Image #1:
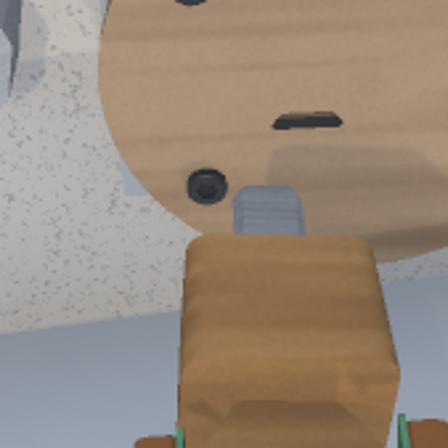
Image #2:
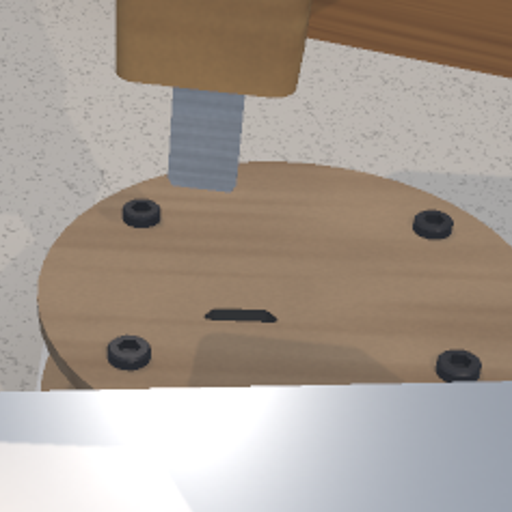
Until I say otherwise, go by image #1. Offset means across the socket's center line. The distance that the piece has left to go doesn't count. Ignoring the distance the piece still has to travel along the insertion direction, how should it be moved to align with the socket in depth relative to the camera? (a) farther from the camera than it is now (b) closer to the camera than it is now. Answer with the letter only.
a
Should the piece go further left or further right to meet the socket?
right
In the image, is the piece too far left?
Yes
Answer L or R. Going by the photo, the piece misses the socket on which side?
L
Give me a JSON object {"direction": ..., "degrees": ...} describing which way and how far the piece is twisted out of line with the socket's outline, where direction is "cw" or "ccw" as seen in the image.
{"direction": "cw", "degrees": 7}
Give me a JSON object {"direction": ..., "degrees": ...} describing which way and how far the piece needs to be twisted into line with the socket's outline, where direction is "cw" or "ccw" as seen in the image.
{"direction": "ccw", "degrees": 7}
